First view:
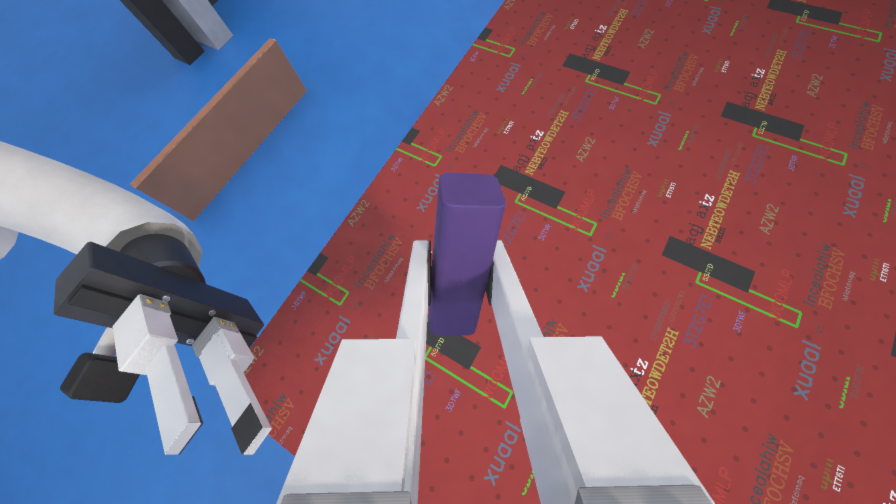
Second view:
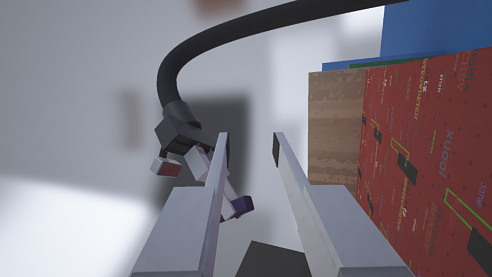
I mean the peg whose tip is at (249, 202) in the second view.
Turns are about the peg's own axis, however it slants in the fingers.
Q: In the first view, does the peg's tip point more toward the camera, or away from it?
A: Away
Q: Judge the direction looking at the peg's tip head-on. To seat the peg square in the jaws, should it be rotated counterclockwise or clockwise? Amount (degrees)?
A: 3 deg counterclockwise
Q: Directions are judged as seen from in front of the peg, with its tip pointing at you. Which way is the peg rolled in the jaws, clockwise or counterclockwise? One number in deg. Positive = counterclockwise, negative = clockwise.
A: -3
